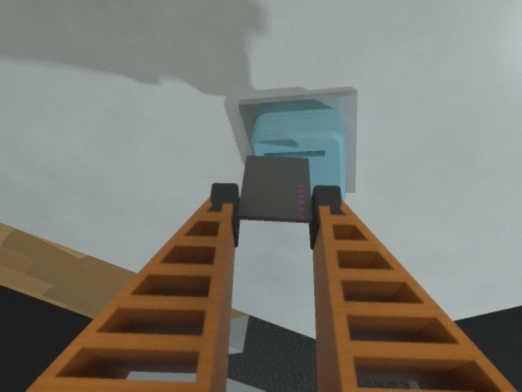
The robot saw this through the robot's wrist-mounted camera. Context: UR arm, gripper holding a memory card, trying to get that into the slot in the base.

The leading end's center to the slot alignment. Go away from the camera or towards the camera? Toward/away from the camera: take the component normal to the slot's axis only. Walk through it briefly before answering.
Leading end at (277, 158), slot at (293, 154)
Gap along the axis ≈ 6.1 mm
Pushed straight in, it lands at (279, 147)
Its miss has a component of 4.8 px towards the camera
Scale that way ≈ 1.82 px/mm
Offset = 4.8 / 1.82 = 2.6 mm
So: Away

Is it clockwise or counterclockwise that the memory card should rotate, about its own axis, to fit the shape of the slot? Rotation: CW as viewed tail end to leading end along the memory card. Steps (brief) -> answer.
Across its leading end, its midline runs from (246, 157) to (308, 159)
Matched to the slot, that would run from (247, 161) to (308, 155)
So it's rolled about 11° clockwise
So: Counterclockwise

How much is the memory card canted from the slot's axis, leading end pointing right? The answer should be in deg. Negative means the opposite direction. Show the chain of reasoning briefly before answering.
Leading end at (277, 158)
30 mm back along its center line: (274, 215)
If it were straight, that would be at (267, 221)
The difference has a component of 6.8 px right
At about 3.04 px/mm, that's 6.8 / 3.04 = 2.2 mm
Its tail end leans asin(2.2 / 30) = 4° that way, so its leading end points left
So: -4

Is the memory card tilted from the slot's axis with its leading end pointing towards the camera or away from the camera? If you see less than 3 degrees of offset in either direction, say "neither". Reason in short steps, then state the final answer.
If it were straight, the memory card would be seen about 45° from end-on
It's seen about 38° from end-on
Its tail end leans 45 - 38 = 7° towards the camera, so its leading end points away from the camera
So: Away
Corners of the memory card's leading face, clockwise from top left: (246, 155), (308, 157), (308, 162), (246, 159)
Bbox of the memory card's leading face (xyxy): [246, 155, 308, 162]
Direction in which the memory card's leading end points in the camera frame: [0.06, -0.69, 0.72]
